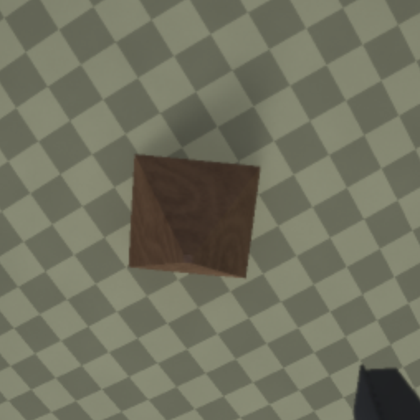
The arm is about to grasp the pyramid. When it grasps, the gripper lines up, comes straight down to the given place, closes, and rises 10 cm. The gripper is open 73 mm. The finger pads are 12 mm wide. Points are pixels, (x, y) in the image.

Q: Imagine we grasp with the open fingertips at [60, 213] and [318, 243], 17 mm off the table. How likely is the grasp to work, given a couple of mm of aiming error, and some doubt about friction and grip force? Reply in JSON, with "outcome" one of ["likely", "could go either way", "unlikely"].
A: {"outcome": "could go either way"}
